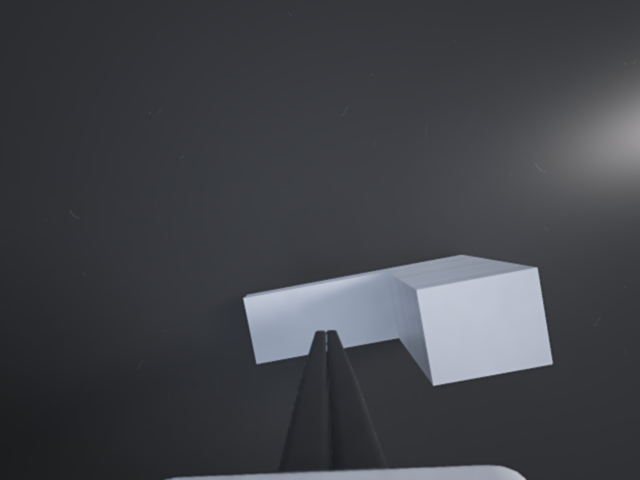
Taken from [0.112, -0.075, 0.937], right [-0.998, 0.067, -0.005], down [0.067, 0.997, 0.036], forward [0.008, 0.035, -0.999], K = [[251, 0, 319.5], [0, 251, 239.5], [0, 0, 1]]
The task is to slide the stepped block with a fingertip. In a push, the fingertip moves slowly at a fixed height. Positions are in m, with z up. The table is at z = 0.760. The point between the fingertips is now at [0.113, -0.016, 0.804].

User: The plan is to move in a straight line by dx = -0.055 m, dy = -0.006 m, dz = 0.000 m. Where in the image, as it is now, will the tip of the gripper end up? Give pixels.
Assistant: [427, 320]

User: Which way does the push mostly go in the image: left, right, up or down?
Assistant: right

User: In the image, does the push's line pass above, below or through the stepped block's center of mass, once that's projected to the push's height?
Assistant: Through it

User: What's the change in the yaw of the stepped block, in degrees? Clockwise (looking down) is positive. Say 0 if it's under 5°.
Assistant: 0

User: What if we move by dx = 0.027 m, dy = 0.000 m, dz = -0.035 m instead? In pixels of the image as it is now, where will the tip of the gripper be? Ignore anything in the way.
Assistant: [285, 319]

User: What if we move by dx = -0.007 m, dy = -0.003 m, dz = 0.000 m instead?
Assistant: [338, 332]

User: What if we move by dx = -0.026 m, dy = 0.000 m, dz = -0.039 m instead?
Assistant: [362, 312]

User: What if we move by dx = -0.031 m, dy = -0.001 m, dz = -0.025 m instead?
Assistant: [374, 317]
